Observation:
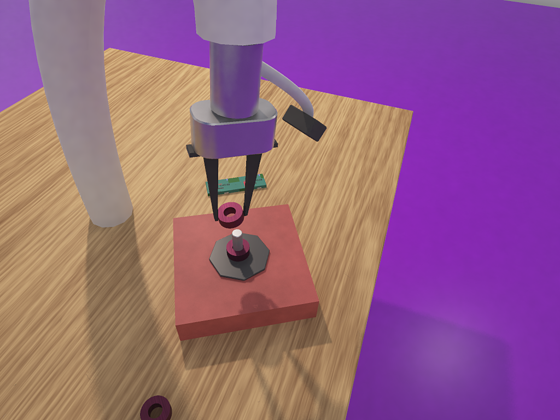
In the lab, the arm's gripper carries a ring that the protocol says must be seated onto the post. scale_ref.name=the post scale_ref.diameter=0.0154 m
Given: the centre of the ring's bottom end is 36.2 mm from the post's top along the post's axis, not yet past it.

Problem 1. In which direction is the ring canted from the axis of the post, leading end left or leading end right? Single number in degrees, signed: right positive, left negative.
7
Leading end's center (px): [231, 218]
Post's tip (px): [237, 232]
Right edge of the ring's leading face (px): [244, 216]
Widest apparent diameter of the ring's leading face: 26 px
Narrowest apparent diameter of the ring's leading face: 20 px
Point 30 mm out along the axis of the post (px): [236, 218]
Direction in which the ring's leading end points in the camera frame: [0.07, 0.62, 0.78]
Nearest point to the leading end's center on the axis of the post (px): [235, 215]
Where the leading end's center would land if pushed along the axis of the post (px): [232, 235]
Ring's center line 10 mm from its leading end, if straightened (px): [231, 213]
